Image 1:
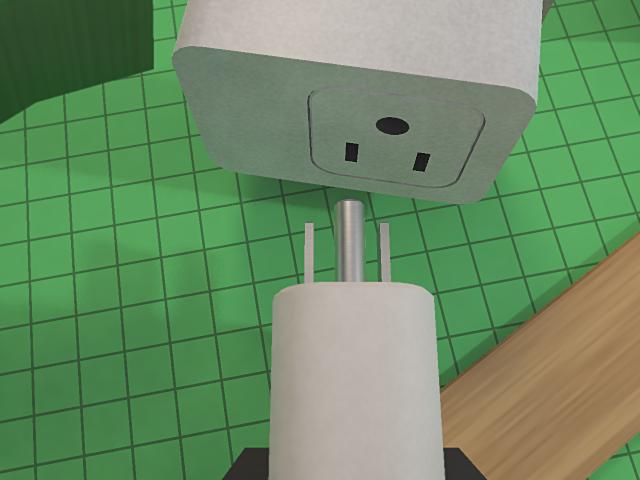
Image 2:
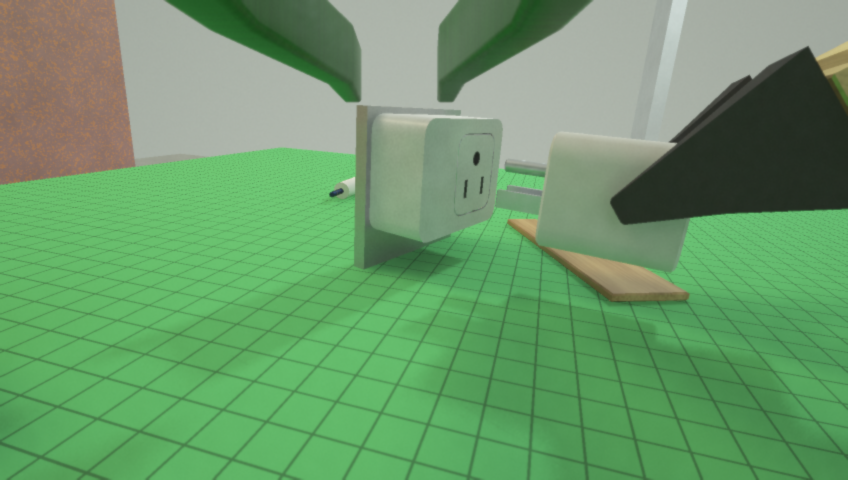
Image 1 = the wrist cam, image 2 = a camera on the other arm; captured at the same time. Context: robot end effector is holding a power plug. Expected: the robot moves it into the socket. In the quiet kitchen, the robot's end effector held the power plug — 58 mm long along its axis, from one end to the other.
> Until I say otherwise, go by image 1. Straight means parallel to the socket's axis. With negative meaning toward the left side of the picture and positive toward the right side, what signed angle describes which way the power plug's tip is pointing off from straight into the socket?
-9°
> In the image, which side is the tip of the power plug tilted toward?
Left
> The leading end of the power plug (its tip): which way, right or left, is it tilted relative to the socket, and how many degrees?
Left, 9°
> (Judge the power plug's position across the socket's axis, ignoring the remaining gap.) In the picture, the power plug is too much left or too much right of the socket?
Too much left
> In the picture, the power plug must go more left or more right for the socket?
More right
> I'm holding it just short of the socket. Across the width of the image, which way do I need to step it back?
To the right.
